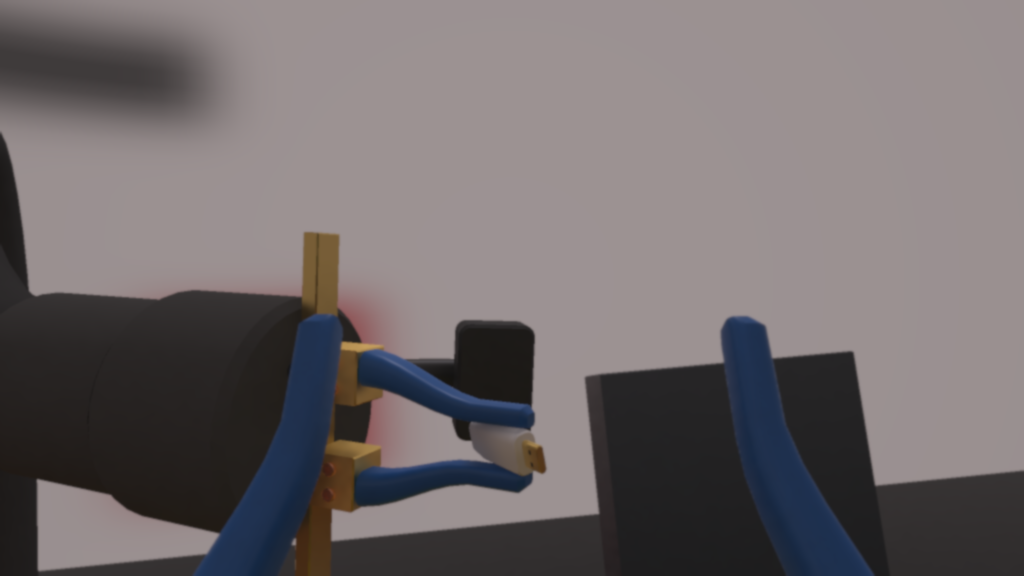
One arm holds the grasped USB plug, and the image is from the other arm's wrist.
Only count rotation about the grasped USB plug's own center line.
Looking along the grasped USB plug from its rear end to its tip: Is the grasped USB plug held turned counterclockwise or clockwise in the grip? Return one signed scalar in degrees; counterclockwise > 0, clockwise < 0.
-15

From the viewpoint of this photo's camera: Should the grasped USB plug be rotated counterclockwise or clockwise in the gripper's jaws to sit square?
clockwise

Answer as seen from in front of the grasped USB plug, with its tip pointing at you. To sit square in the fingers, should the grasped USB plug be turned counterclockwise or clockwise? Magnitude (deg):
15° clockwise

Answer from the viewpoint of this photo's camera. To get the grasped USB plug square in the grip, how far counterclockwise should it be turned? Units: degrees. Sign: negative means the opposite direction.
-15
